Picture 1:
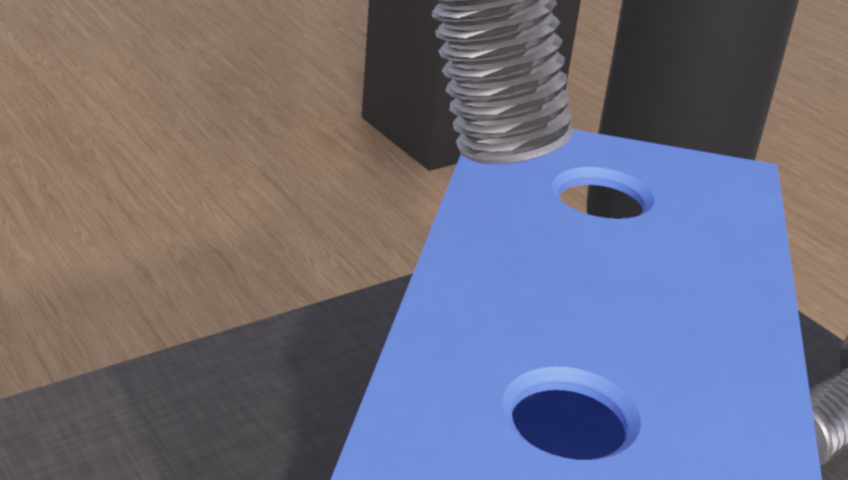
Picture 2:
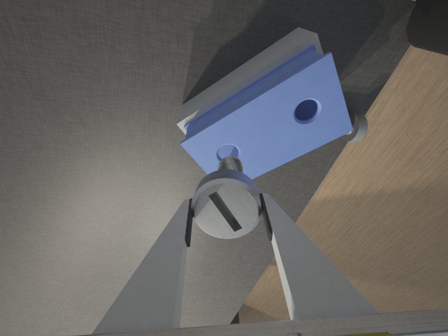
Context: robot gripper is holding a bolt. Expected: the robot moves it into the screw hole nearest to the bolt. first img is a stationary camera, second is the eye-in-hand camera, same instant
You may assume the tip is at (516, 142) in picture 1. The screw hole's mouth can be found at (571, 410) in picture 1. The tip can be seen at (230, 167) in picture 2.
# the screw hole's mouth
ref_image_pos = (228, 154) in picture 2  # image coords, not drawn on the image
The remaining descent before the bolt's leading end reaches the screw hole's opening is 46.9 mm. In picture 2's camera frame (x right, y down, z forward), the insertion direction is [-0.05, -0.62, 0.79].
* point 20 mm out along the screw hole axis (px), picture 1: (589, 322)
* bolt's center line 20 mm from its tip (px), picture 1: (497, 27)
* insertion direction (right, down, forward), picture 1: [-0.09, 0.84, 0.53]
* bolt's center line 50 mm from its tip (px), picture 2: (227, 198)
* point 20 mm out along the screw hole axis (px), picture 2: (229, 166)
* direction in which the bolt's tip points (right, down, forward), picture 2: [0.07, -0.38, 0.92]
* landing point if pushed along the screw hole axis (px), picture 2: (227, 137)
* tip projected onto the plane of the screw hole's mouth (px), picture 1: (483, 361)
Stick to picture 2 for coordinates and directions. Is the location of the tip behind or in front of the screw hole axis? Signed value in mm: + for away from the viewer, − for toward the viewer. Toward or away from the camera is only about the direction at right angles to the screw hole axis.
-19.9
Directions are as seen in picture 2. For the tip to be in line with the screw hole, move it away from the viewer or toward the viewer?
away
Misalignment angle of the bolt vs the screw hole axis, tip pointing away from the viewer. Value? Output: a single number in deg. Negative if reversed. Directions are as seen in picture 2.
17
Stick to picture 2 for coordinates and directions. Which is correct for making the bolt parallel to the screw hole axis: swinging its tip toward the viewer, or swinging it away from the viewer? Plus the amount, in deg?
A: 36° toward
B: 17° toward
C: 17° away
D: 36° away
B
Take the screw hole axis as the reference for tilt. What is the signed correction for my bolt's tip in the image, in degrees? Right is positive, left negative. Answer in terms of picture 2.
-5°
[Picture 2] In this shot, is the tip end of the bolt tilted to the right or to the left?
It's tilted to the right.
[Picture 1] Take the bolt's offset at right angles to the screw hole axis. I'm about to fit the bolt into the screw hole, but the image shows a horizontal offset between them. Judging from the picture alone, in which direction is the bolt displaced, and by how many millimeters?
Left, 17.5 mm.
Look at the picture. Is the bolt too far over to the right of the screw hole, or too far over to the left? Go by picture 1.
left
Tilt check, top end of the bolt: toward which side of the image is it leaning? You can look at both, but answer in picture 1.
Left
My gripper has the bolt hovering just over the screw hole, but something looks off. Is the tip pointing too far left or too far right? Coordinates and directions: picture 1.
Too far right.
